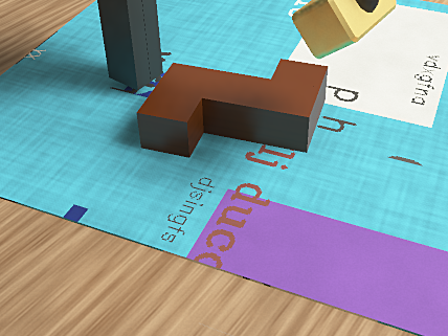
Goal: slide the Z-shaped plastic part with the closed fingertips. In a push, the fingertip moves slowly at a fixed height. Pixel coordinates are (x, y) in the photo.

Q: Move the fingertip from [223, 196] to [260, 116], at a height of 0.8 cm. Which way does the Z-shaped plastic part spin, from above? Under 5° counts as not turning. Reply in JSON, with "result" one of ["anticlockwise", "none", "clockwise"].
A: {"result": "anticlockwise"}
